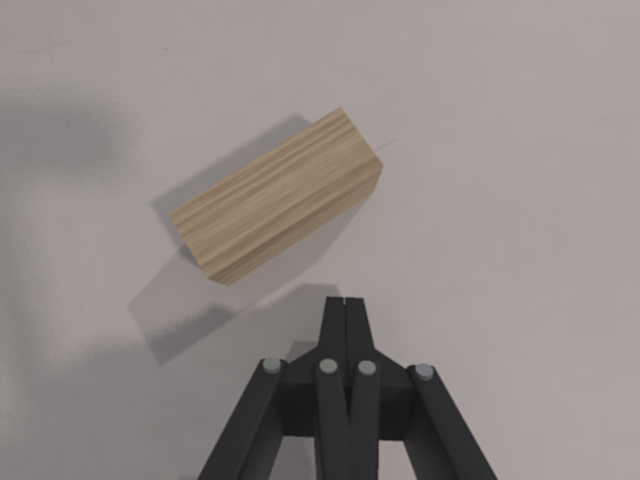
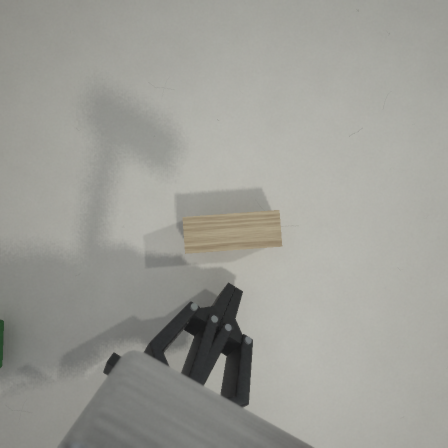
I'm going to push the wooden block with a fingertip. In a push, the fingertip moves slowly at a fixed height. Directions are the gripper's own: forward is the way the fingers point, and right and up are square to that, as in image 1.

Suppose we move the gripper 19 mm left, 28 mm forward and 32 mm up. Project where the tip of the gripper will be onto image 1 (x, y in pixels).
(295, 204)

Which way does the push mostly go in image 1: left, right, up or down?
up

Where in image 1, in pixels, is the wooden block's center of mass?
(281, 201)

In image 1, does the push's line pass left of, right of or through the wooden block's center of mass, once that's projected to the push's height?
Right of it

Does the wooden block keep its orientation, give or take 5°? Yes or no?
No
